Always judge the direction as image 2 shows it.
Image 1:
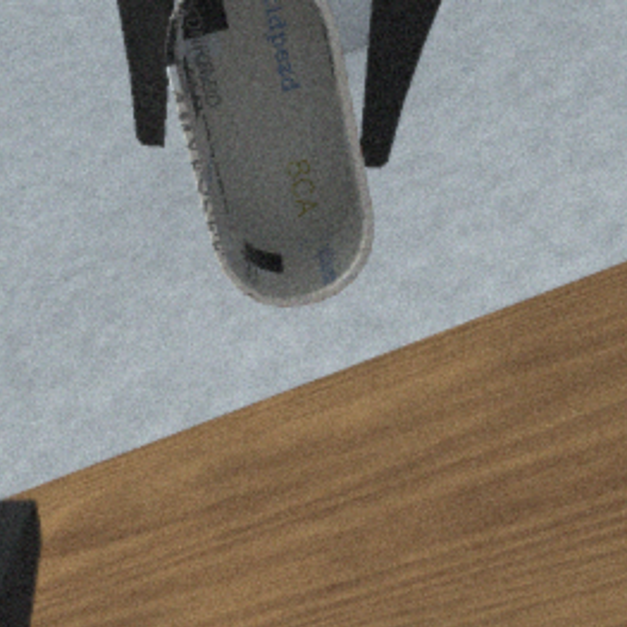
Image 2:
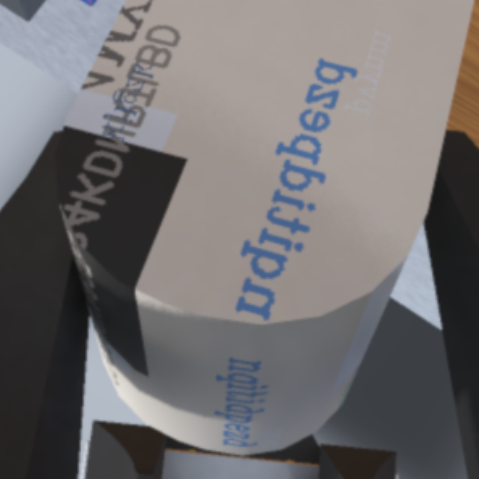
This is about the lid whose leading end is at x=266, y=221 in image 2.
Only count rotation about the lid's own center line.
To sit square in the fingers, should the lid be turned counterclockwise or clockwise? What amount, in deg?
Counterclockwise, 19 degrees
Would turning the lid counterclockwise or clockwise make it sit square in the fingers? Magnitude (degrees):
Counterclockwise, 19 degrees
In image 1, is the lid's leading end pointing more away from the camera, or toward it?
Toward
